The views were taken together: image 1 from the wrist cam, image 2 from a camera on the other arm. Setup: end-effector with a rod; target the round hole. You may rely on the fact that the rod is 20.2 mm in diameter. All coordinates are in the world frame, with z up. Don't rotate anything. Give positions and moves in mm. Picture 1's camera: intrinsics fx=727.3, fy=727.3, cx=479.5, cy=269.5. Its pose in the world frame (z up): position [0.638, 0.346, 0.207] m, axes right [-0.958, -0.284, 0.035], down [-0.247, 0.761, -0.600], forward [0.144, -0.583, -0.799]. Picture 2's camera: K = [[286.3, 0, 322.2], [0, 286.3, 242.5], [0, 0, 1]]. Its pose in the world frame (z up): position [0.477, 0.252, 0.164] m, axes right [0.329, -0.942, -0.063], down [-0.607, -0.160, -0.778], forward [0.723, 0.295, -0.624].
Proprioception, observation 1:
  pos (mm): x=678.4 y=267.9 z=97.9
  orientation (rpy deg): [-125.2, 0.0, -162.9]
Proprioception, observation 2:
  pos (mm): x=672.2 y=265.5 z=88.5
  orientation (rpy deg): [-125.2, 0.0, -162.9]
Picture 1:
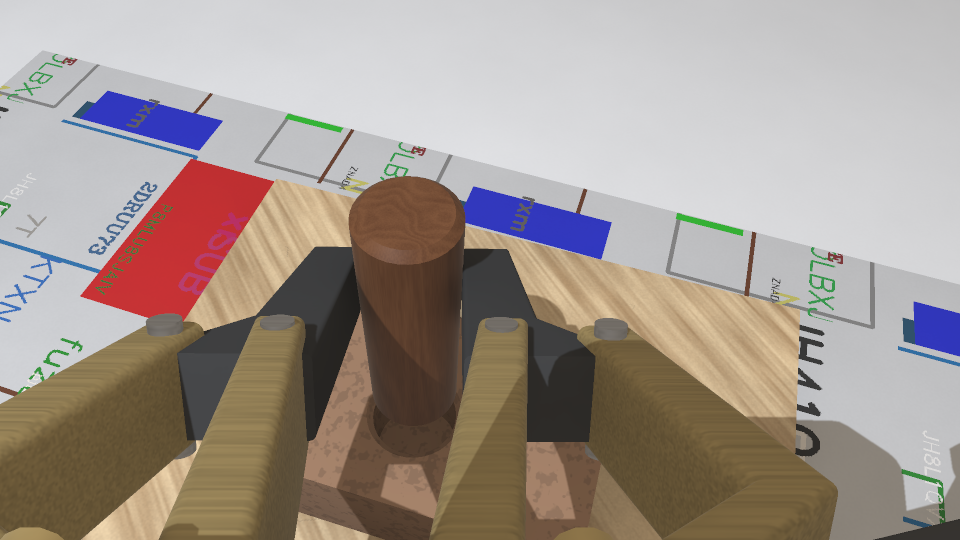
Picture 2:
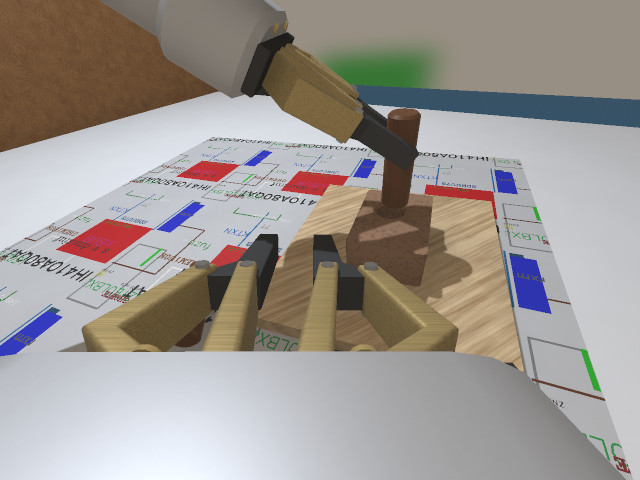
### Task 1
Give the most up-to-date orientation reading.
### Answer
[-125.2, 0.0, -162.9]

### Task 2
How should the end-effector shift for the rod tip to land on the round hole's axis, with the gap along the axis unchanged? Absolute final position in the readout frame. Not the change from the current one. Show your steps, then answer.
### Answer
Now at x=672.2 y=265.5 z=88.5
Move by x=-0.5 y=2.4 z=0.0
x: 672.2 - 0.5 = 671.7
y: 265.5 + 2.4 = 267.9
z: 88.5 + 0.0 = 88.5
Answer: x=671.7 y=267.9 z=88.5
